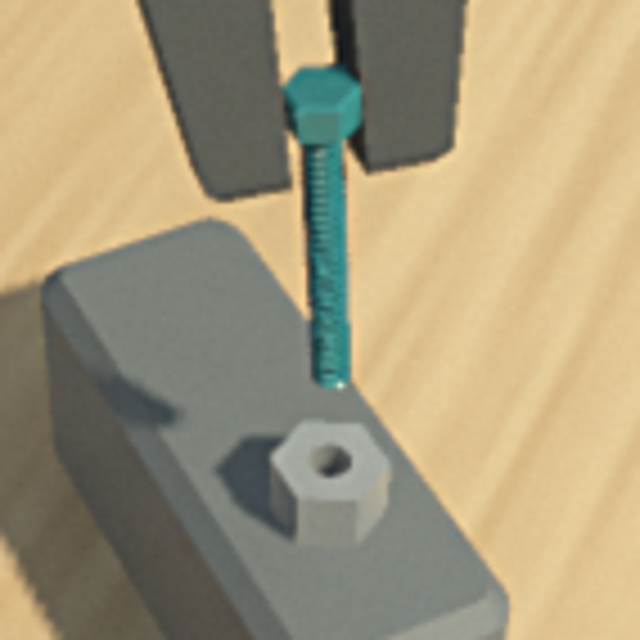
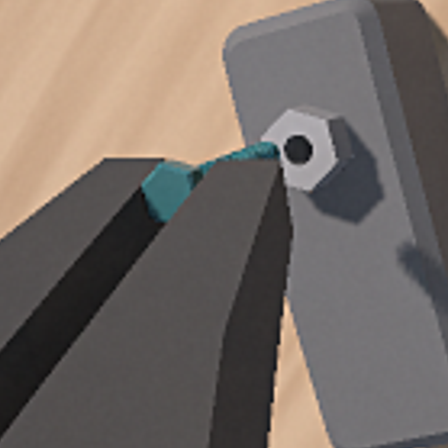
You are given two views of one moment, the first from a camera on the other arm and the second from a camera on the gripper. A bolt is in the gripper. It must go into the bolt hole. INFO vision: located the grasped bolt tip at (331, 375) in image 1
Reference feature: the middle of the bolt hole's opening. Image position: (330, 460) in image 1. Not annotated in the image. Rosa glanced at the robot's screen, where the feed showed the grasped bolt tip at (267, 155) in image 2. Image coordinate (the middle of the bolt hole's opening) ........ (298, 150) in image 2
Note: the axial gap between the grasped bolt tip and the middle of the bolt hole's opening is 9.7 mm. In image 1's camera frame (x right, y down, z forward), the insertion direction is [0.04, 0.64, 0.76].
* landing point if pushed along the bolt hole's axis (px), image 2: (301, 145)
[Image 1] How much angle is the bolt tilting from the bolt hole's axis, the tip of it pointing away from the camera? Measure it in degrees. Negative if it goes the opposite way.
+1
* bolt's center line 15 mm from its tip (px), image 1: (325, 217)
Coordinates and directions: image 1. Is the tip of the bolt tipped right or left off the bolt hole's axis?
right
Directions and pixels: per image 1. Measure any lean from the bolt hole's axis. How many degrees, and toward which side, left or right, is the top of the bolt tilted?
4 degrees, left
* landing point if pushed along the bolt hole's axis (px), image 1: (326, 466)
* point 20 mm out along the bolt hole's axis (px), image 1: (341, 262)
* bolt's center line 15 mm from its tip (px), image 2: (215, 176)
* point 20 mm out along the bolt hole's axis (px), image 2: (221, 174)
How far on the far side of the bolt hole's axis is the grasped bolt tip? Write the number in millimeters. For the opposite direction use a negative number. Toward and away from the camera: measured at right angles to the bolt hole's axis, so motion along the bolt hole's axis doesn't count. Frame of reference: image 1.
-0.6
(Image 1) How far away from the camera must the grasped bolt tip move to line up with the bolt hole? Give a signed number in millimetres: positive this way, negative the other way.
+0.6
